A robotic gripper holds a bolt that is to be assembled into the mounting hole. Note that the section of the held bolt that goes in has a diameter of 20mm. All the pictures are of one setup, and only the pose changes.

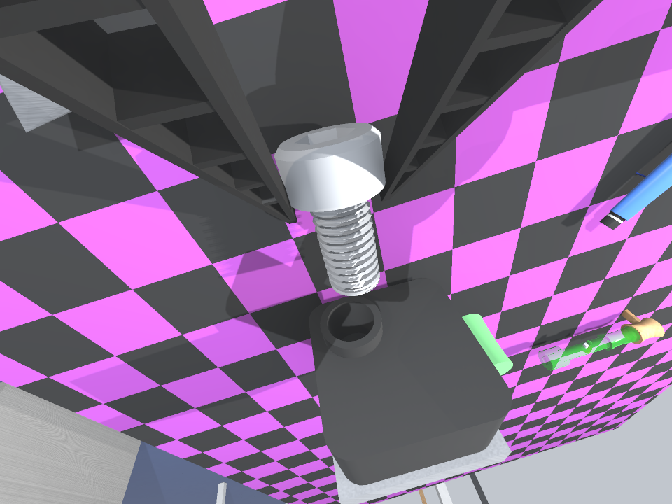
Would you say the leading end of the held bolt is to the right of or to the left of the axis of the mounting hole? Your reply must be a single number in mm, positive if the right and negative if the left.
5.2
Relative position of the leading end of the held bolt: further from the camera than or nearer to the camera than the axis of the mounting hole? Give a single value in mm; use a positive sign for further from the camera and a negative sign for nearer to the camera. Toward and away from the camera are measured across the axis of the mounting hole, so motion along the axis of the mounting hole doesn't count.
0.4
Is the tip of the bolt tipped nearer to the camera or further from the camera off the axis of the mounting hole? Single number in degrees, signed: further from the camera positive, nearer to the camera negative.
-7

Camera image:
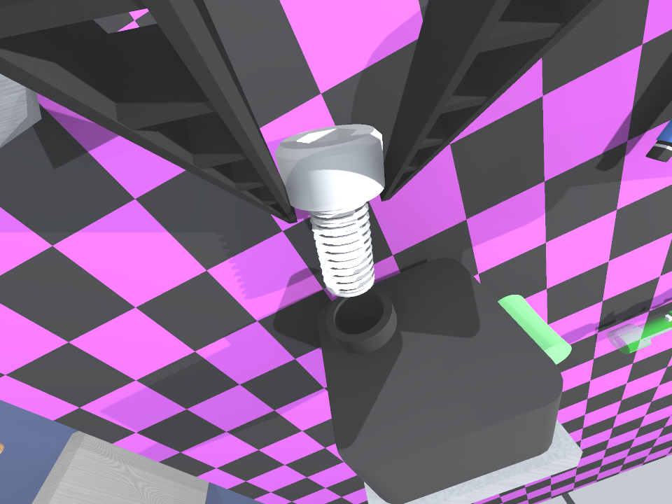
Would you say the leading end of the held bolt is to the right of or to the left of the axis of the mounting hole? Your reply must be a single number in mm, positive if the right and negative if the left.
2.3
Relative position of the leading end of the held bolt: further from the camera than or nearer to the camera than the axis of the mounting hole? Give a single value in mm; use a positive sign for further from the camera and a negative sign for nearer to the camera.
5.0

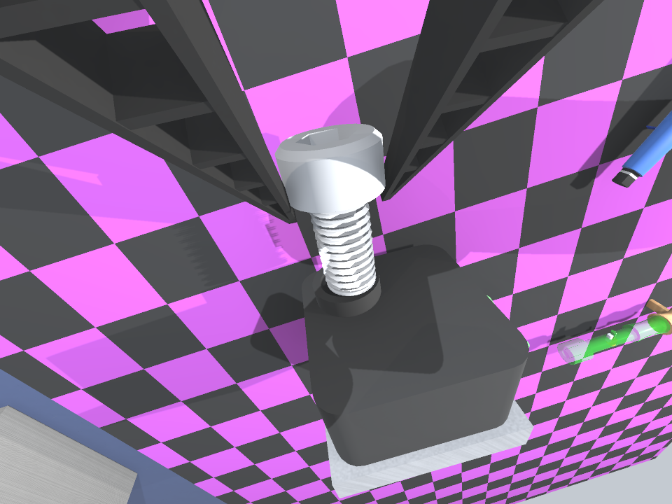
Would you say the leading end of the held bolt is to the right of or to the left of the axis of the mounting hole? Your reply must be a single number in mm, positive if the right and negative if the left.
2.2
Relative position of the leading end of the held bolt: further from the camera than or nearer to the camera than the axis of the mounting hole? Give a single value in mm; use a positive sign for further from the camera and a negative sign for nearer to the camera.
-4.1
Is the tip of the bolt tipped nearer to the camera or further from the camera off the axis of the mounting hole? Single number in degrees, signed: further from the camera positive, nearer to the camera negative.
0

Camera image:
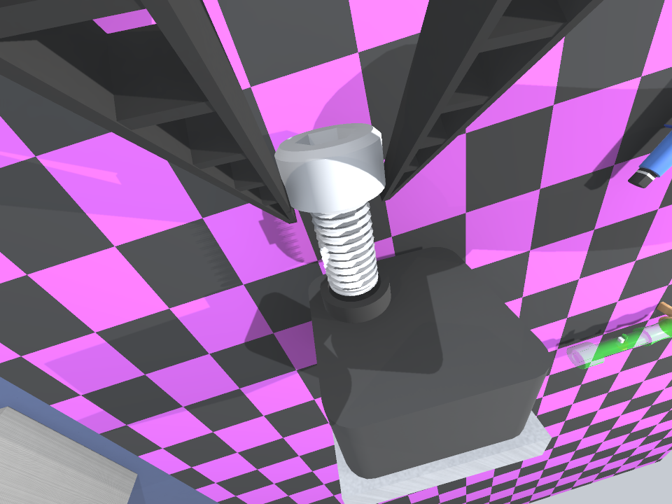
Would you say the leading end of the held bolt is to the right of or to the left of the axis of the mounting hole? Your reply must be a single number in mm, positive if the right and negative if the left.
0.0
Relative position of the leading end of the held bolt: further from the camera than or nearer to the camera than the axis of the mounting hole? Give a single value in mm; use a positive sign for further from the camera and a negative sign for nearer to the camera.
0.0
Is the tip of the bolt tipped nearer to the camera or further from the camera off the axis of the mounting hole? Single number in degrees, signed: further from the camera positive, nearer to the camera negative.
0

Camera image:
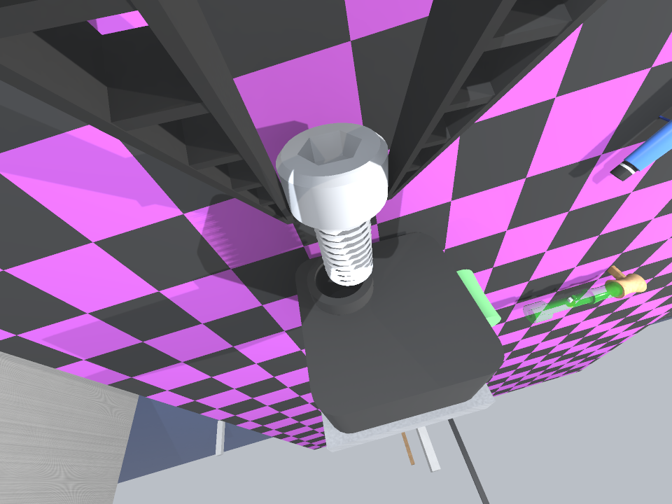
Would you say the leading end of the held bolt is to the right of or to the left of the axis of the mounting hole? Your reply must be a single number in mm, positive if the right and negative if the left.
4.7
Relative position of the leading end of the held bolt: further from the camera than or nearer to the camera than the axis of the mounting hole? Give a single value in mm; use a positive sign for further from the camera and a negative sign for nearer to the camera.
2.3
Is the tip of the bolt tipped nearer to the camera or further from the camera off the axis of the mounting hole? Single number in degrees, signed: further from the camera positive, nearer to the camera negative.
0

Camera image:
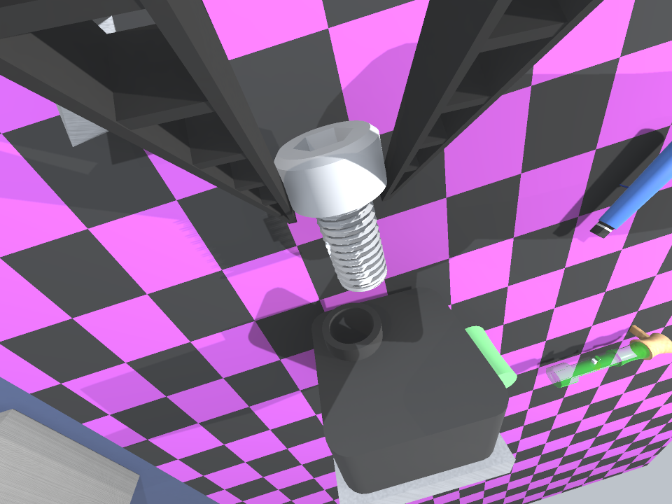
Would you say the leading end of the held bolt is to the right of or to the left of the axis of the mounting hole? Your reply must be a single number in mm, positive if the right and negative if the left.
9.1
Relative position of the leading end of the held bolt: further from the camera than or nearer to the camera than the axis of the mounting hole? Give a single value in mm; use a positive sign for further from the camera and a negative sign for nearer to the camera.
-2.0
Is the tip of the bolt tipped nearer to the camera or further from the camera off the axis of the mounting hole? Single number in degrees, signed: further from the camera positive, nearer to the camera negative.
3

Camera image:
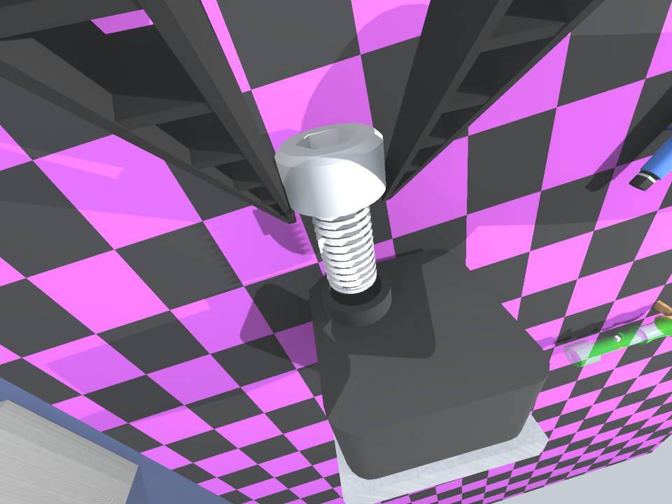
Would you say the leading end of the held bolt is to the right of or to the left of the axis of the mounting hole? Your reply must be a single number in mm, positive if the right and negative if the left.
-0.4
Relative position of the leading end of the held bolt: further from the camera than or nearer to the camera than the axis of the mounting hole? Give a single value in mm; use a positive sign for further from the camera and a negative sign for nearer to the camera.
2.6
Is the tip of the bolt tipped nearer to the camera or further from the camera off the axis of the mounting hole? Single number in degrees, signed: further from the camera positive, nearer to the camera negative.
2

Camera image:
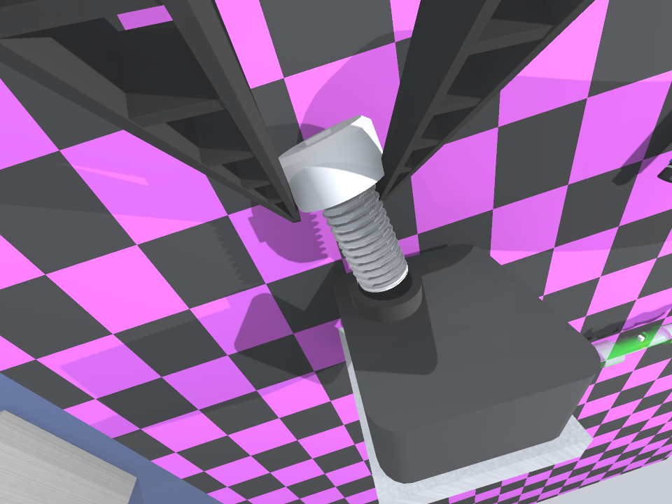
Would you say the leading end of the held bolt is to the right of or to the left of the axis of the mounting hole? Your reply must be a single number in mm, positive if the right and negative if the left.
0.0
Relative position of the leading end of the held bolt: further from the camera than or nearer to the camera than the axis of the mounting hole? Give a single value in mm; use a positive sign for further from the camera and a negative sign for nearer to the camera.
0.0
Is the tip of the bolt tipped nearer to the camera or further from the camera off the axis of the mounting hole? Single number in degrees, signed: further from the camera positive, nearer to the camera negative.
-4
